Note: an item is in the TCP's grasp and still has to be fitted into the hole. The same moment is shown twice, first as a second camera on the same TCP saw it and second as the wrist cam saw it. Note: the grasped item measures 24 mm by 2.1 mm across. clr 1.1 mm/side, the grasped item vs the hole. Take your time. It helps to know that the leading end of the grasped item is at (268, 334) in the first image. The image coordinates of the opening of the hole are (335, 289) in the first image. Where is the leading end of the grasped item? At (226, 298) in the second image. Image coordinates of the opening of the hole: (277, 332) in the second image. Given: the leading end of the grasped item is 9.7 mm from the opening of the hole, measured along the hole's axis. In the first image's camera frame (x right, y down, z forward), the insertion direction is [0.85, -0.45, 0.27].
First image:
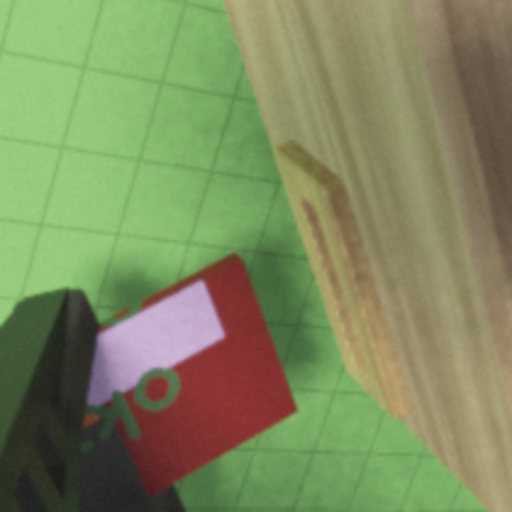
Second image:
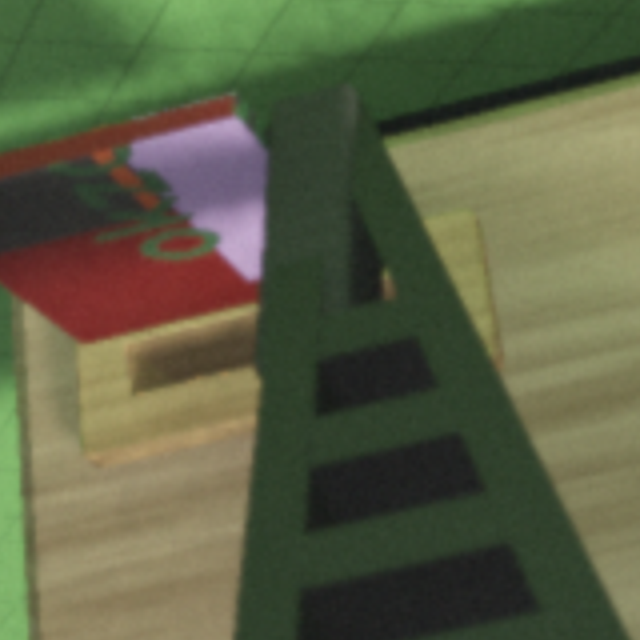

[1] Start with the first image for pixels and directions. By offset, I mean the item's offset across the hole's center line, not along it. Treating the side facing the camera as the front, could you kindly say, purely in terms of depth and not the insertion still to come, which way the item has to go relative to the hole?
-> Toward the front
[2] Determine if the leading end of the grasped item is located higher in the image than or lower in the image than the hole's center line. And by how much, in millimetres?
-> 0.8 mm lower
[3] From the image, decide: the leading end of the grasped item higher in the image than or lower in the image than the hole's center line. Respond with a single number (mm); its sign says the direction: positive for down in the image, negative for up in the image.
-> 0.8
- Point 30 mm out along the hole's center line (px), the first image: (113, 412)
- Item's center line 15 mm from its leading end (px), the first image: (157, 395)
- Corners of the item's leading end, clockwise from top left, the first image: (235, 250), (242, 258), (299, 411), (291, 402)
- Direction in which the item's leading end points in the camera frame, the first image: [0.85, -0.45, 0.27]
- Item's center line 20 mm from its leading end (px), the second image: (132, 211)
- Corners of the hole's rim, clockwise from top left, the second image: (125, 343), (426, 269), (434, 320), (129, 394)
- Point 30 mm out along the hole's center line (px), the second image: (144, 207)
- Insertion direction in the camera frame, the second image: [0.22, 0.47, 0.85]
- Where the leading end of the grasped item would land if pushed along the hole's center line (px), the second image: (265, 335)
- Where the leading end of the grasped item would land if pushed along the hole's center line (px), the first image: (337, 296)
